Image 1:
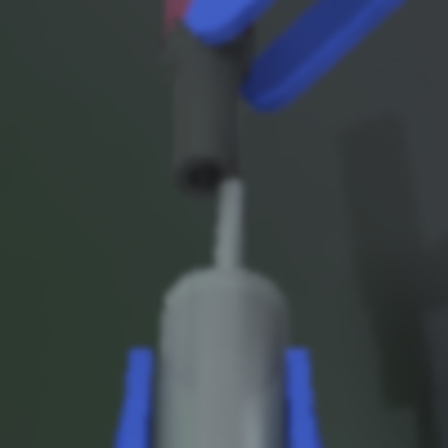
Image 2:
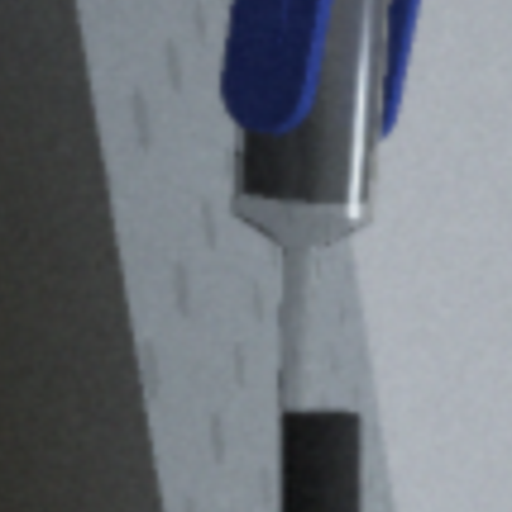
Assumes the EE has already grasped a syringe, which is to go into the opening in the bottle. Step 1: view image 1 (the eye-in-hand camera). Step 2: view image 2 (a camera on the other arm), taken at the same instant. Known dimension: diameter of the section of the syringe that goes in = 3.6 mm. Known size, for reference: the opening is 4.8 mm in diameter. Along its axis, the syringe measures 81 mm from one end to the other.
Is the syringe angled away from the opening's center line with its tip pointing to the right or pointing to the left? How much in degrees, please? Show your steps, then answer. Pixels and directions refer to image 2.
Tip at (291, 411)
20 mm back along its center line: (303, 207)
If it were straight, that would be at (293, 206)
The difference has a component of 10.5 px to the right
At about 10.26 px/mm, that's 10.5 / 10.26 = 1.0 mm
Its tail end leans asin(1.0 / 20) = 3° that way, so its tip points to the left
Final answer: Left, 3°
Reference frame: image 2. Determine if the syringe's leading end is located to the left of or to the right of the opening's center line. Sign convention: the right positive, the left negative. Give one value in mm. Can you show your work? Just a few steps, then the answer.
Tip at (291, 411), opening at (321, 412)
Gap along the axis ≈ 0.2 mm
Pushed straight in, it lands at (291, 413)
Its miss has a component of 29.9 px to the left
Scale that way ≈ 9.95 px/mm
Offset = 29.9 / 9.95 = 3.0 mm
Final answer: -3.0
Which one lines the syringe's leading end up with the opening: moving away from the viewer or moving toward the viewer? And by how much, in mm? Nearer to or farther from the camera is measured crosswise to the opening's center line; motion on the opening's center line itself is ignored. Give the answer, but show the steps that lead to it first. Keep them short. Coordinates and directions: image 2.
Image 2: tip at (291, 411), opening at (321, 412)
Image 1: tip at (234, 188), opening at (207, 178)
Let g be the gap along the axis, d the offset away from image 2's camera, and s the offset to the right in image 2
s ≈ -3.0 mm
In image 2 it looks 0.1 mm out along the axis: 1.0 g + 0.07 d = 0.1
In image 1 it looks 3.2 mm across the axis (right is positive): -0.85 d - 0.52 s = 3.2
Solving: g = 0.2 mm, d = -1.9 mm
Final answer: Away, 1.9 mm
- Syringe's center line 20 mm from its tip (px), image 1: (226, 316)
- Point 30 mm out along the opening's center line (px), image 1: (206, 383)
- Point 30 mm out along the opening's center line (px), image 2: (325, 106)
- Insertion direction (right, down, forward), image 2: [-0.01, 0.98, 0.18]
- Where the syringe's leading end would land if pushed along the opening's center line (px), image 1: (234, 187)
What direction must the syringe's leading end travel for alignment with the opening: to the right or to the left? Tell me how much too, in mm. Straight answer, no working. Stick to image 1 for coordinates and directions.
Left, 3.2 mm
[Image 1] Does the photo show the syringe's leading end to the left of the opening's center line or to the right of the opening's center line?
Right
